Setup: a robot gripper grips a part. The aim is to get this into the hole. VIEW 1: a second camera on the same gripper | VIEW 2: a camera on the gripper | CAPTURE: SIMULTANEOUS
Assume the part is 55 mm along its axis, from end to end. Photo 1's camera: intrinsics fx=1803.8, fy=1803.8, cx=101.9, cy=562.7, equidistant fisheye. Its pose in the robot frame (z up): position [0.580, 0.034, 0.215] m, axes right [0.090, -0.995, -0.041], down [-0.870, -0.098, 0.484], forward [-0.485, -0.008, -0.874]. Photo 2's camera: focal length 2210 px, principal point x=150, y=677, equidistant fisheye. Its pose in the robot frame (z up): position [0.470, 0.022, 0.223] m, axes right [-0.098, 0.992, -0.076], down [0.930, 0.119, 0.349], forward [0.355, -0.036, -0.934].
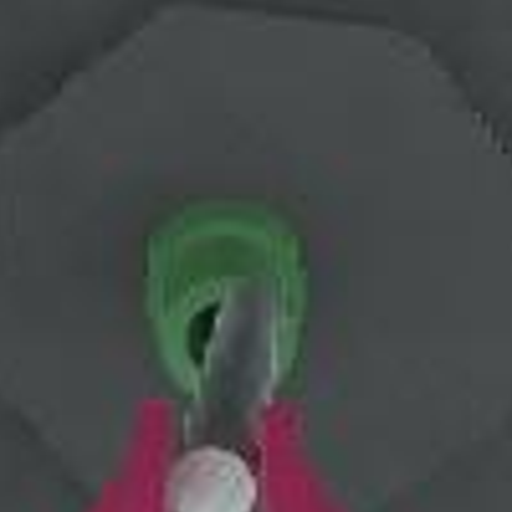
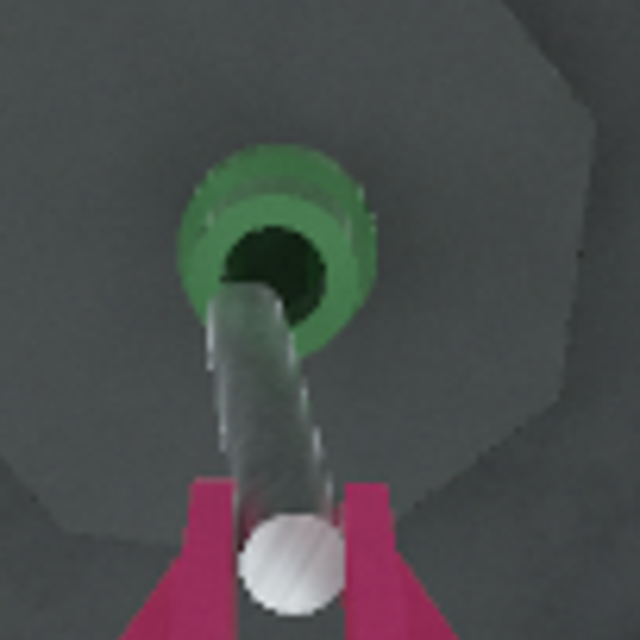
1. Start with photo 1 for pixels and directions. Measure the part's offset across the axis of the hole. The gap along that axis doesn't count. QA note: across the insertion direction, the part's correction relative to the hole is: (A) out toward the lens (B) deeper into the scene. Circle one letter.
B
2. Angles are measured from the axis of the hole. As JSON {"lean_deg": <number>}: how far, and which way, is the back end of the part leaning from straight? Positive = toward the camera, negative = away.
{"lean_deg": 6}
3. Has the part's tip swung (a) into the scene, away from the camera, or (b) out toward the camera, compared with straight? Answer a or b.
a
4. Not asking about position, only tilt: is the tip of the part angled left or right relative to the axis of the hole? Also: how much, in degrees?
5° right
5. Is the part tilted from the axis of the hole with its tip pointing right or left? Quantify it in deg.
5° right
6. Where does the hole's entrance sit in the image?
x=228, y=341
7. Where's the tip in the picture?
x=251, y=312
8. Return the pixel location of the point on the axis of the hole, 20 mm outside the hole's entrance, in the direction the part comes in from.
x=232, y=414
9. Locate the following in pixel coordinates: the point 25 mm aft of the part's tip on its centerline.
x=236, y=379
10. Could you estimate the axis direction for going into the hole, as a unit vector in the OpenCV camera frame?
[0.04, -0.48, 0.87]
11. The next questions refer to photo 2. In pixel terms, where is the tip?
x=245, y=319
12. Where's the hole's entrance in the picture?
x=274, y=278
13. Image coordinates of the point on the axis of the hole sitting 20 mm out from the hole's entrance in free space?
x=268, y=321
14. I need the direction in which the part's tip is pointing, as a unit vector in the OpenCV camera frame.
[-0.02, -0.44, 0.90]
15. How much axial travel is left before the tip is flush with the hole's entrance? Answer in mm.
0.6 mm
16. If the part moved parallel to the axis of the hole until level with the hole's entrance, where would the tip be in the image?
x=245, y=318
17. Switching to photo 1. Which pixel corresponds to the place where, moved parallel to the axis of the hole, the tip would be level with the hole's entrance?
x=251, y=310
